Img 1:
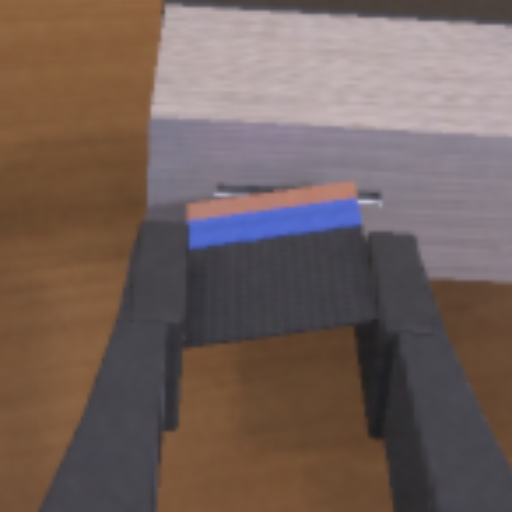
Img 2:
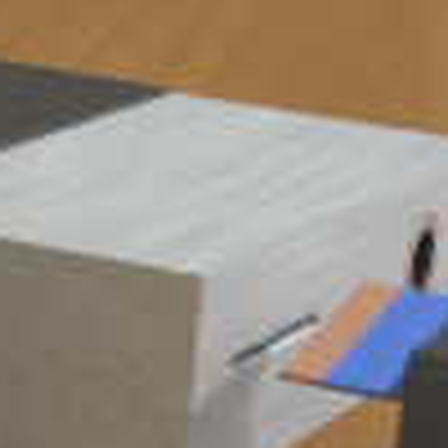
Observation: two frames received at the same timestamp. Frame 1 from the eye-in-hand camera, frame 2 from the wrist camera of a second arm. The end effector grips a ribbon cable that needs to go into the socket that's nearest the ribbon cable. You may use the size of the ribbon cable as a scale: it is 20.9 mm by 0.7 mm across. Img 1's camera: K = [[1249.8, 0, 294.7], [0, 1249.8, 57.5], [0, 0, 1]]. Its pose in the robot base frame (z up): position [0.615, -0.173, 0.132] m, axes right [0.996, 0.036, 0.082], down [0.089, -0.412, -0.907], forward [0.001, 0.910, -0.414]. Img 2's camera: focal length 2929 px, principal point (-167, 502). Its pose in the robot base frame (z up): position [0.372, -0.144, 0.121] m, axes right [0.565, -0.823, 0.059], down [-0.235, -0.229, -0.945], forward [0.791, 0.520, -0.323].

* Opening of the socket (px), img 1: (298, 194)
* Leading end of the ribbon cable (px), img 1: (271, 194)
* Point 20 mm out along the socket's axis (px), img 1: (306, 283)
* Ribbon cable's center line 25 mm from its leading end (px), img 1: (278, 315)
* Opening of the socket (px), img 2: (275, 341)
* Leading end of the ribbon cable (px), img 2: (322, 328)
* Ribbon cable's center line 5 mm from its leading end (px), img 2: (373, 338)
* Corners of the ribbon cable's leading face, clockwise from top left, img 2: (362, 281), (362, 288), (279, 378), (279, 371)
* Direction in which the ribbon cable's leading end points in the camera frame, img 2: [-0.87, -0.21, 0.46]
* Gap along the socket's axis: 5.8 mm
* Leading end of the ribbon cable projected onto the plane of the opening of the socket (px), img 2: (263, 317)
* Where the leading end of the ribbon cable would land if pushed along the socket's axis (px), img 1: (270, 171)

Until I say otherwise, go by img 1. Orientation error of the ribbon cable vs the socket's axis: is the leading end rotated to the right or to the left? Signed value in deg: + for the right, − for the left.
0

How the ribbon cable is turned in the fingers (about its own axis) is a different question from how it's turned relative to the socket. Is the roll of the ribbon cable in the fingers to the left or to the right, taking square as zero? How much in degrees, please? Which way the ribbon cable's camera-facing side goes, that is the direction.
Left, 12 deg

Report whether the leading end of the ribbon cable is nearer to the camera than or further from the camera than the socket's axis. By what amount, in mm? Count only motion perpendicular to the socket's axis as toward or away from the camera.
Nearer, 3.6 mm

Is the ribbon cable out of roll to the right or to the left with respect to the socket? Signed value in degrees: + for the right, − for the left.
-12

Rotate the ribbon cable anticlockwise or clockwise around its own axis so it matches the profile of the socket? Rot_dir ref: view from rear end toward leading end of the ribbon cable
Clockwise

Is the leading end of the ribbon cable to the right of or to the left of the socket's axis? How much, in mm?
Left, 3.4 mm

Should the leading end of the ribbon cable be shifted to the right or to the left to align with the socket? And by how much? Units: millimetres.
Right, 3.4 mm

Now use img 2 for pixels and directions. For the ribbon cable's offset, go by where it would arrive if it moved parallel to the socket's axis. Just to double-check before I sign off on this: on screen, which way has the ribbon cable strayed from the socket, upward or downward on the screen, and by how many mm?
Upward, 2.0 mm

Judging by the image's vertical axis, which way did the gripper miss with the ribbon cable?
Up
